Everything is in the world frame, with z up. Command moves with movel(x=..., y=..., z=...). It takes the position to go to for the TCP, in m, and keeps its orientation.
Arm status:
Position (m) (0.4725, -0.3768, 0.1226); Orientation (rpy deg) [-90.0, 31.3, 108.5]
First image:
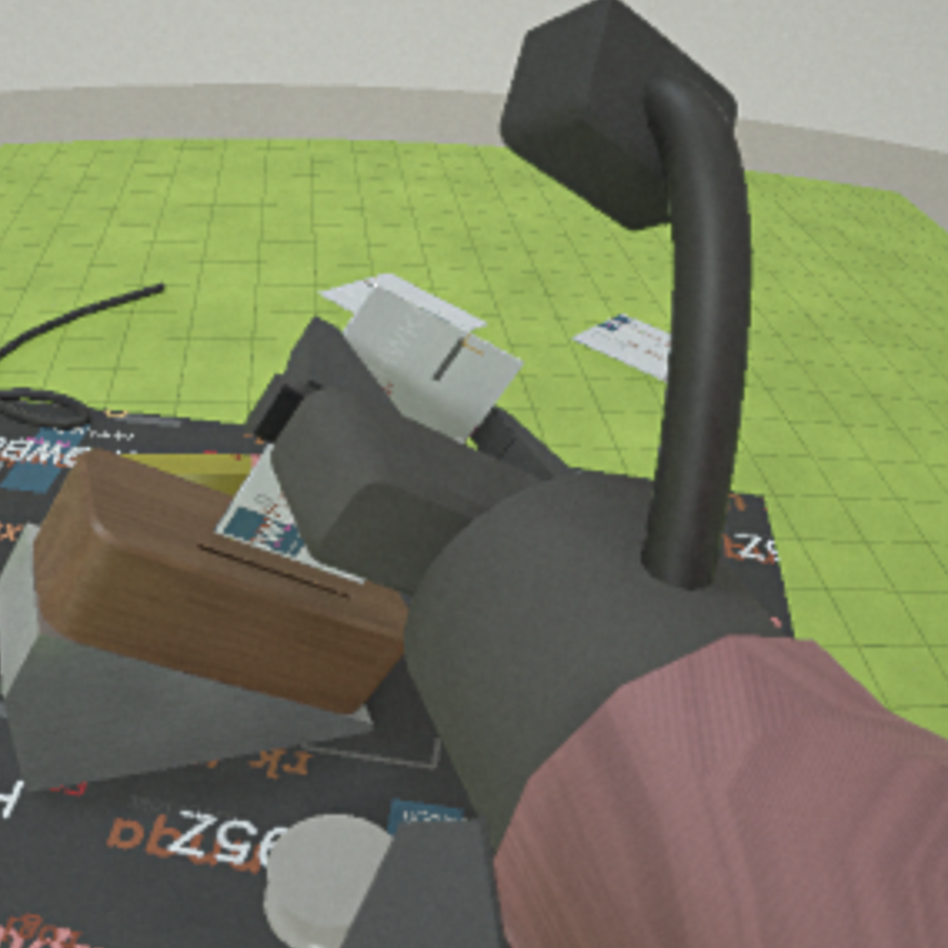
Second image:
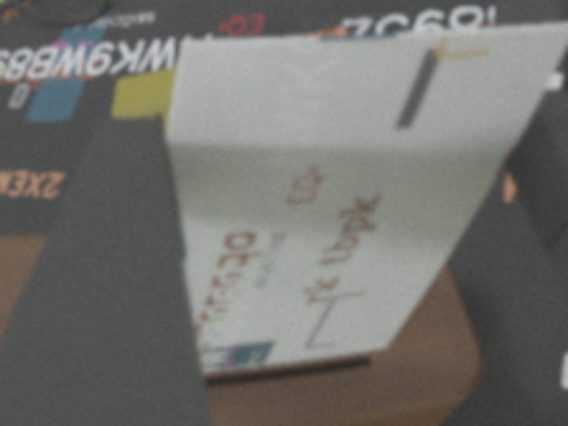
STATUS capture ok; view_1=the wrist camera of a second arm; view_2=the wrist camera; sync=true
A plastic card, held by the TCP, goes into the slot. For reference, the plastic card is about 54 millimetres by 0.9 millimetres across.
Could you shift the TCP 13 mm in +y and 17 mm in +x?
movel(x=0.4895, y=-0.3638, z=0.1226)
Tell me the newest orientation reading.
[-90.0, 31.3, 108.5]
